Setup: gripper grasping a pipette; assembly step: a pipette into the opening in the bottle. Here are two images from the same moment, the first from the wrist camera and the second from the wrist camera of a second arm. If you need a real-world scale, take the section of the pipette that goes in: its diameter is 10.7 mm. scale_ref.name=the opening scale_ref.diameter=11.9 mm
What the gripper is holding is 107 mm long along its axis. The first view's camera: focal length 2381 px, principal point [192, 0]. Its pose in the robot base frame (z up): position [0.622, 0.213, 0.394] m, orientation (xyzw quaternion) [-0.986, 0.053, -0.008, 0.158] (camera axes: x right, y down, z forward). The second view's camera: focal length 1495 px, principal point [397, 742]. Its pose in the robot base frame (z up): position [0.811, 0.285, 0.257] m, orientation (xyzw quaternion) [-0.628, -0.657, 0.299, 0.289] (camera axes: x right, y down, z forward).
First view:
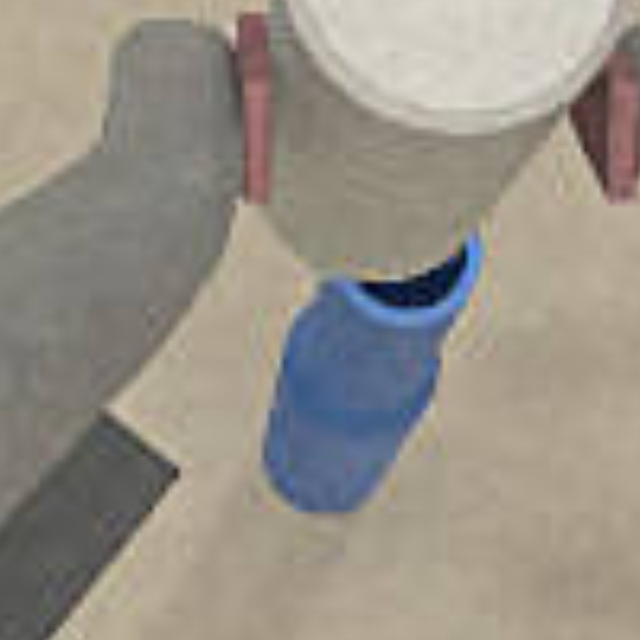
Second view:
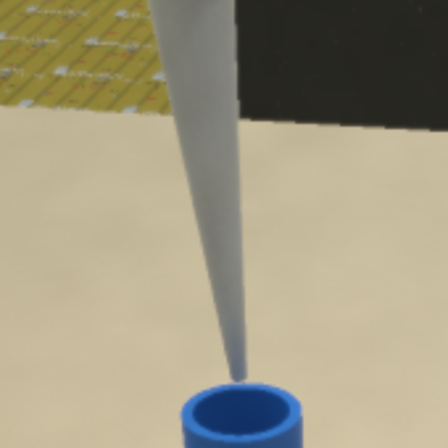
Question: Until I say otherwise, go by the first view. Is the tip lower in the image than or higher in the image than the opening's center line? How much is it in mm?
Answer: lower, 2.2 mm

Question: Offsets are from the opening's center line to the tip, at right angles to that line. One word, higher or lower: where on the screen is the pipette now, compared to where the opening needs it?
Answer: lower

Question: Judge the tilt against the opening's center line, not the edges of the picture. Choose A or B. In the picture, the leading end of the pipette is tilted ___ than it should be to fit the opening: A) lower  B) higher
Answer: B
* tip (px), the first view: [322, 272]
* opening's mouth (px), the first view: [406, 250]
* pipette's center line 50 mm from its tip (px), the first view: [367, 169]
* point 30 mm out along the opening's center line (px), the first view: [436, 174]
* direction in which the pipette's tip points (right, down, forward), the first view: [-0.01, 0.27, 0.96]
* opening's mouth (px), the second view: [241, 411]
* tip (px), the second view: [239, 377]
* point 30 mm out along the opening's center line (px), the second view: [223, 161]
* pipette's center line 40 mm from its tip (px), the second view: [196, 39]
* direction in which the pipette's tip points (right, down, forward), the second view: [0.05, 0.75, 0.66]
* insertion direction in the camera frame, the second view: [0.00, 0.76, 0.65]
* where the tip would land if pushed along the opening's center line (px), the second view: [239, 379]
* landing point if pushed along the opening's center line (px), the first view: [322, 272]

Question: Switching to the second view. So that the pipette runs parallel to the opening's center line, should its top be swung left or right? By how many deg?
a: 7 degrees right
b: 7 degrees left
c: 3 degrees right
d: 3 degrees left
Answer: c

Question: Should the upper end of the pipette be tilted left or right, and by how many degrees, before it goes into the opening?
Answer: Right, 3 degrees
